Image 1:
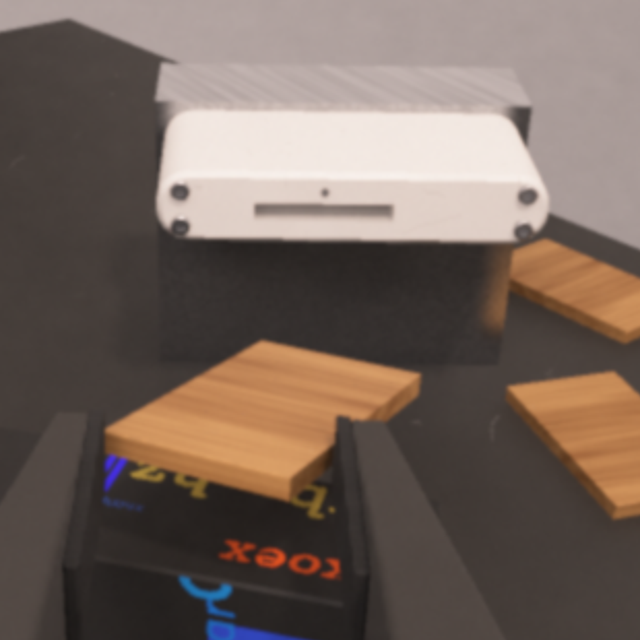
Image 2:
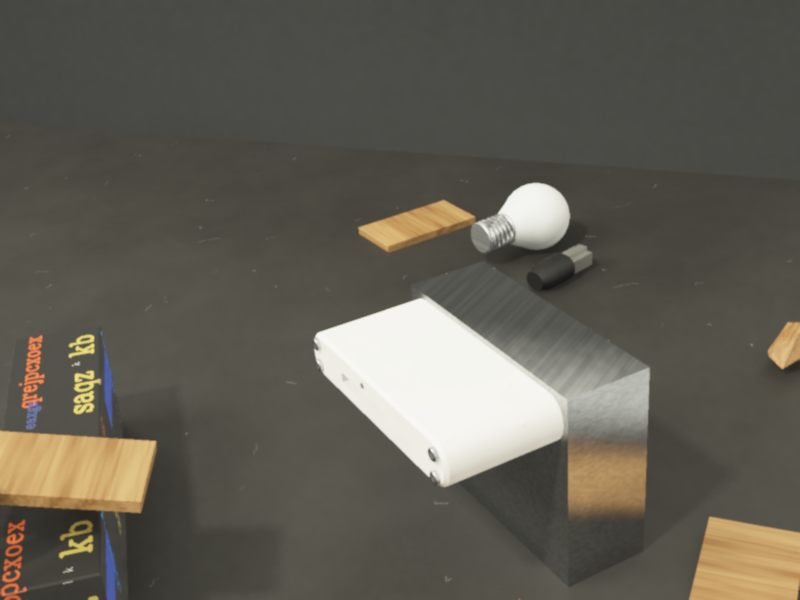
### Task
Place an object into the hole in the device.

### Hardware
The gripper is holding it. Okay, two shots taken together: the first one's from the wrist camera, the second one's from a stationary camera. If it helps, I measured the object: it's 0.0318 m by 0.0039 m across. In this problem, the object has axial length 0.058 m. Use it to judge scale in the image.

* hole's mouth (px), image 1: [324, 212]
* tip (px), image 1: [338, 367]
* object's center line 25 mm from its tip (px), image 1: [283, 404]
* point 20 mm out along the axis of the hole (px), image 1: [328, 248]
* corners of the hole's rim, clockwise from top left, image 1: [254, 202], [394, 204], [393, 221], [254, 220]
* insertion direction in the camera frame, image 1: [0.01, -0.54, 0.84]
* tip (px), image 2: [149, 475]
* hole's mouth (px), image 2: [363, 398]
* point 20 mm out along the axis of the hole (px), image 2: [308, 418]
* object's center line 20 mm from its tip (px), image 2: [81, 471]
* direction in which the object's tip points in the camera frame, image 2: [0.99, 0.08, 0.10]
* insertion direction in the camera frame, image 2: [0.87, -0.29, 0.41]
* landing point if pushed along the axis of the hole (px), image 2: [362, 397]
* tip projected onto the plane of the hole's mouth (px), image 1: [319, 213]

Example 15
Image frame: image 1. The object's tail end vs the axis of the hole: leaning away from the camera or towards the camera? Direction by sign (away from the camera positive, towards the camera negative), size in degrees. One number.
-16

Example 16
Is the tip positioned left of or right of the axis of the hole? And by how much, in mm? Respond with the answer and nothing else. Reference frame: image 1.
1.0 mm left

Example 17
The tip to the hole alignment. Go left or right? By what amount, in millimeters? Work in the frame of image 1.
1.0 mm right

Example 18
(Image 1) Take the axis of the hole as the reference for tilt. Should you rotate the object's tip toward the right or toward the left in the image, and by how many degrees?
Toward the left, 24°

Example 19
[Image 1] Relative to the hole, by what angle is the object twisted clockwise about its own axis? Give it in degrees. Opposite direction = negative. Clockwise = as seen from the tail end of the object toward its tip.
1

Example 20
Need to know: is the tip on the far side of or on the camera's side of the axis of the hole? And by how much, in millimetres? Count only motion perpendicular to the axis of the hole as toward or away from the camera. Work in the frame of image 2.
0.9 mm to the far side
